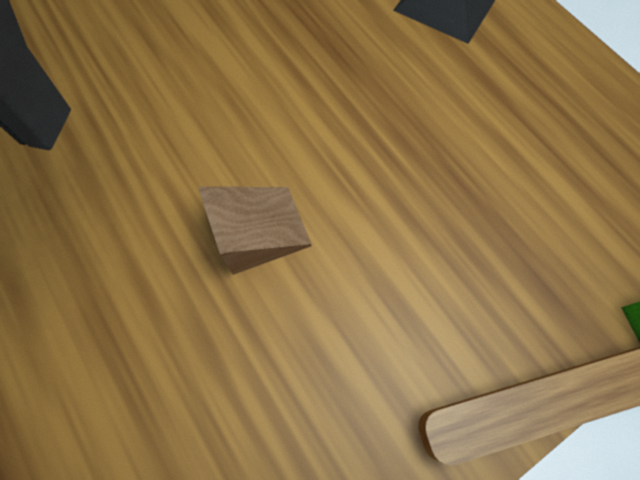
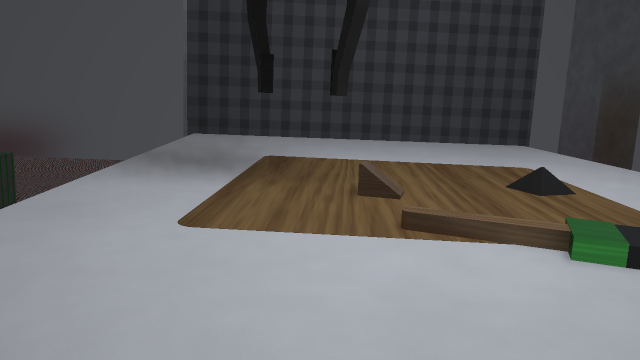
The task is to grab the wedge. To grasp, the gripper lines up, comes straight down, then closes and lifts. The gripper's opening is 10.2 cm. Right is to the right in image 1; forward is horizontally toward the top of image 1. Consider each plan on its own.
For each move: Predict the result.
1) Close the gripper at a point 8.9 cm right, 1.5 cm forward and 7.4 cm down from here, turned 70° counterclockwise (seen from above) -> A finger catches its edge, and pushes it aside.
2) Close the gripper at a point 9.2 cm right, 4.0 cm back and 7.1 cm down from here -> The fingers miss it, and close on air.
